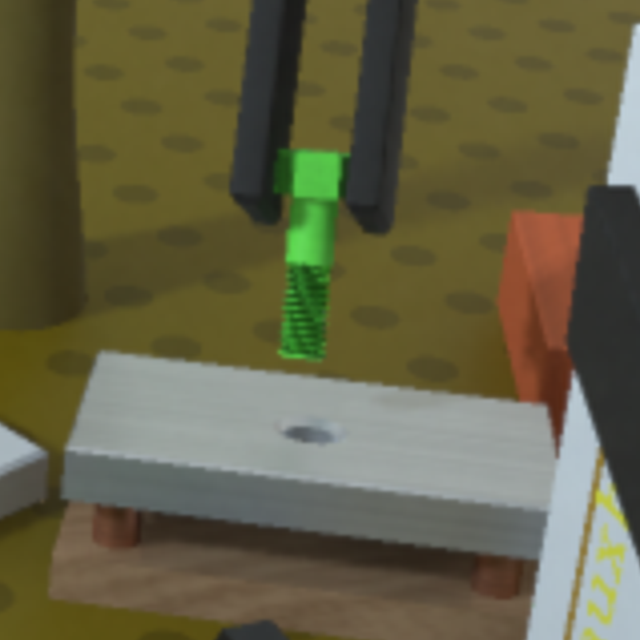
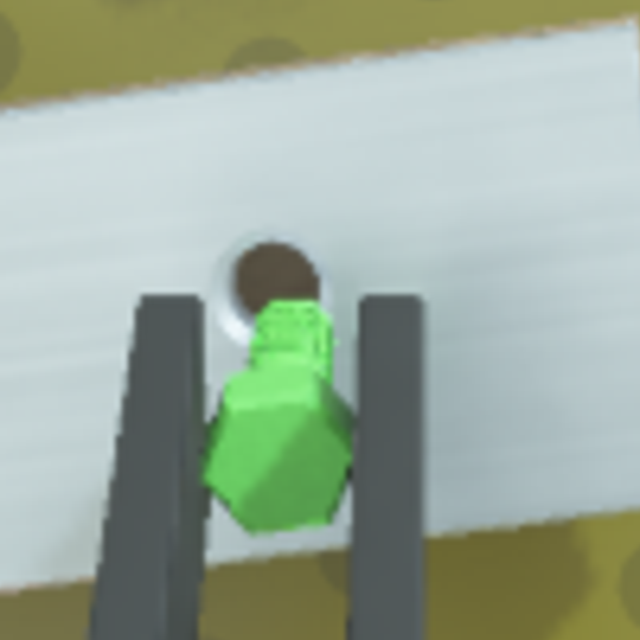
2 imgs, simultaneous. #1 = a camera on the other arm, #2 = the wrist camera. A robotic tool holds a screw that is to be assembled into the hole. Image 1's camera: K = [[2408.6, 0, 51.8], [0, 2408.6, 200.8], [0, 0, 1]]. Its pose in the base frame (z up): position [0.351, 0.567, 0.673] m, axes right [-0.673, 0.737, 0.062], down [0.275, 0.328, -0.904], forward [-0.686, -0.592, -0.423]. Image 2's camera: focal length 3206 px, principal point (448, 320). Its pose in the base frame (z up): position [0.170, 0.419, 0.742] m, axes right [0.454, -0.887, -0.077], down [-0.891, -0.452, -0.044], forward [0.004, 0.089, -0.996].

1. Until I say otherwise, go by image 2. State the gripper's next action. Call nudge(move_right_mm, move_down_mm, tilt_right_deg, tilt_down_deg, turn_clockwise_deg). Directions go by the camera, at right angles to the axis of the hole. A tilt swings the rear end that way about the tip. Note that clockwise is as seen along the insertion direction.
nudge(-2.1, -2.1, -4, -12, 0)
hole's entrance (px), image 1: (310, 429)
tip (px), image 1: (302, 356)
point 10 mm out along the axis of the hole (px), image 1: (321, 339)
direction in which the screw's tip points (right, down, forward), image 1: [-0.07, 1.00, 0.06]
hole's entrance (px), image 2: (271, 289)
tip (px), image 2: (293, 337)
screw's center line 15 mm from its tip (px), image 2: (283, 424)
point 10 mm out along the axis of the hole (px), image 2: (252, 306)
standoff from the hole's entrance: 7.1 mm
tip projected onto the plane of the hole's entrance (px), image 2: (305, 324)
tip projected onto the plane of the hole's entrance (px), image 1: (294, 419)
